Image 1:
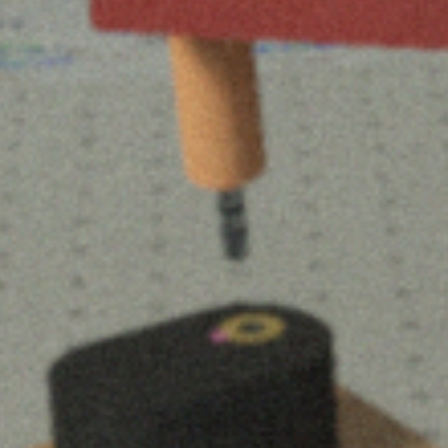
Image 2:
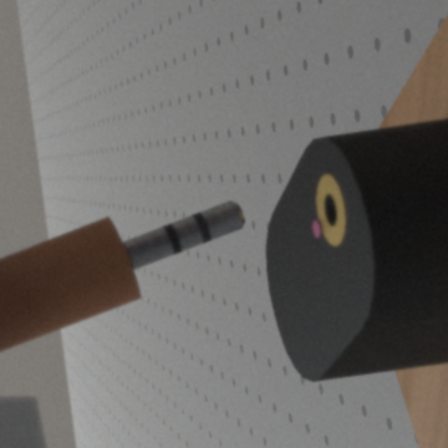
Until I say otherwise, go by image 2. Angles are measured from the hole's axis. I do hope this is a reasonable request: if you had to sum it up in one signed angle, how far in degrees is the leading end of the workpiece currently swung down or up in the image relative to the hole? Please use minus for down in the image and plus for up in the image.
+13°
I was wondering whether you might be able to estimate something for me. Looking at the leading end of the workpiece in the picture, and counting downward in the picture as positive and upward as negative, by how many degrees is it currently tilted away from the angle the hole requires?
-13°
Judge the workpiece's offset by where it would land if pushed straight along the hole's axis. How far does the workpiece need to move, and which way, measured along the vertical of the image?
1.2 mm toward the bottom
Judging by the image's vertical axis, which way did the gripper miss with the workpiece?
Up
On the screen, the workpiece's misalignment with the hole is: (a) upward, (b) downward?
(a) upward
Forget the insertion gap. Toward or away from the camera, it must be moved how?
Toward the camera
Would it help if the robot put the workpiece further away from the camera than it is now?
No
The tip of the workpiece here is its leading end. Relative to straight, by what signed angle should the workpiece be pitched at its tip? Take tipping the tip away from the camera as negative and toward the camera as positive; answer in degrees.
-4°
